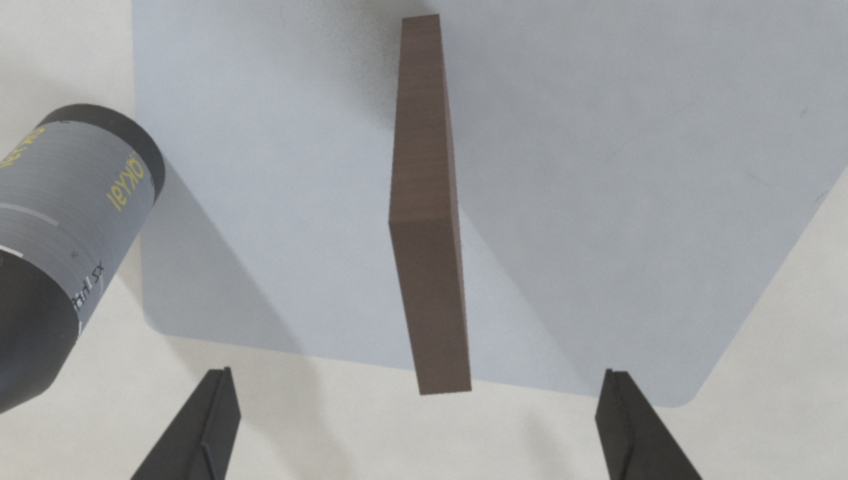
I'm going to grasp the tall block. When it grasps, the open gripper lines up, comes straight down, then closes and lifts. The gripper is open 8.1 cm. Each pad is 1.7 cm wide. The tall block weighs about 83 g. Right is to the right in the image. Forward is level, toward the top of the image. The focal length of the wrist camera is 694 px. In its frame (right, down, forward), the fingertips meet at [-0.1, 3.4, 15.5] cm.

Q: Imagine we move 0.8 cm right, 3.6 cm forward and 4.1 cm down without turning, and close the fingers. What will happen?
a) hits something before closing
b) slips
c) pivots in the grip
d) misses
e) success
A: e
